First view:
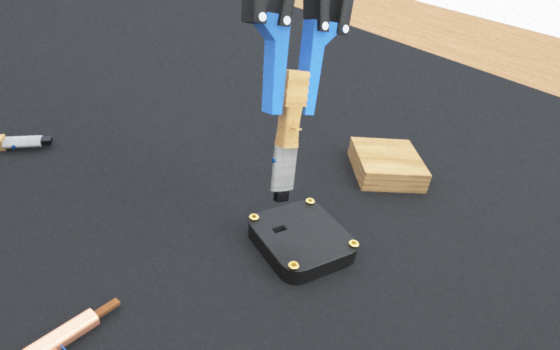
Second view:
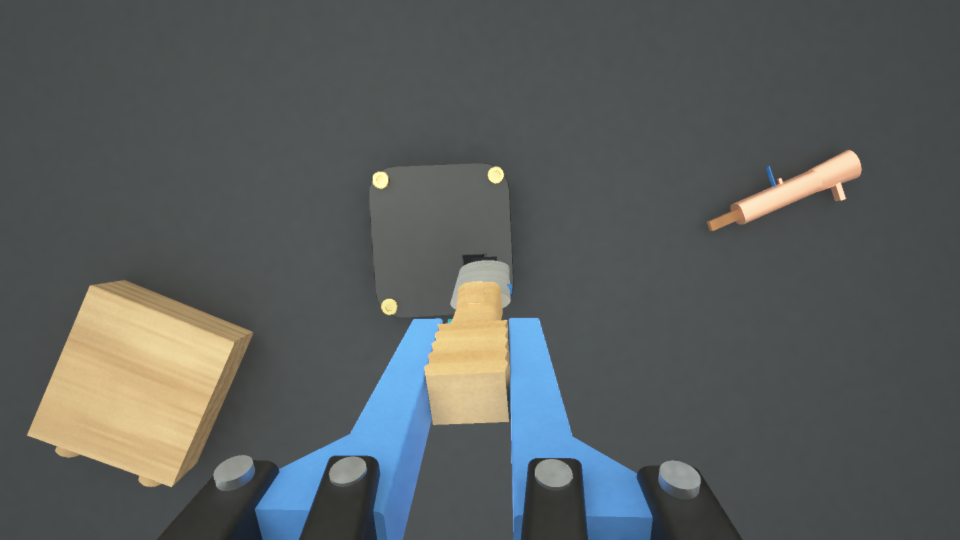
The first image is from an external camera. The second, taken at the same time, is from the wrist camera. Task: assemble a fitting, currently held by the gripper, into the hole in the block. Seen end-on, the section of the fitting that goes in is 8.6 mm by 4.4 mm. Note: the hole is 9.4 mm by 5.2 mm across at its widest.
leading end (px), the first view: [280, 200]
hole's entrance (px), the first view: [279, 228]
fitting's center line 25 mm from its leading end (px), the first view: [284, 162]
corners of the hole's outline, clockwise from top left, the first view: [271, 228], [283, 224], [287, 229], [275, 233]
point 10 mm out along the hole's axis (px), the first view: [280, 216]
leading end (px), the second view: [485, 262]
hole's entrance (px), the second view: [474, 261]
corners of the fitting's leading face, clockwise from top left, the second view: [473, 258], [496, 256], [497, 267], [474, 269]
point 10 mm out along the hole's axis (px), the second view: [476, 262]
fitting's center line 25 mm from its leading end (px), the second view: [482, 288]
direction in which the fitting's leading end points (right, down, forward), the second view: [0.06, -0.32, 0.95]
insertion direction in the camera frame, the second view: [-0.09, -0.08, 0.99]
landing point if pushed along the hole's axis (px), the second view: [479, 258]
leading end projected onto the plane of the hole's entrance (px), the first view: [277, 230]

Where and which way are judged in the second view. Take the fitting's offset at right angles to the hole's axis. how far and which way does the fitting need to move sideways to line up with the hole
1.8 mm left

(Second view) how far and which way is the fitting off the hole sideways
1.8 mm right

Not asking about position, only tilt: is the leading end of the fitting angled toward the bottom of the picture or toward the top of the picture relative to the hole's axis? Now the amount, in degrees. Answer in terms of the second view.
14° up

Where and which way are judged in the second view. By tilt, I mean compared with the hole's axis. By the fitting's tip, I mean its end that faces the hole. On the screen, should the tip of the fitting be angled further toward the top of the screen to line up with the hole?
No

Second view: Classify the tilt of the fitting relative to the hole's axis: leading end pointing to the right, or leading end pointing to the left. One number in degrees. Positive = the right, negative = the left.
8

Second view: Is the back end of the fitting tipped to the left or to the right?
left

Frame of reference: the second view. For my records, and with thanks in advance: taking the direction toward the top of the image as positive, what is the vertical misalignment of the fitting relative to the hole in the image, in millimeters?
+0.9 mm

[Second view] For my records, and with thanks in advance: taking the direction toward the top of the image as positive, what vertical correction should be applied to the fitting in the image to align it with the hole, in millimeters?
-0.9 mm
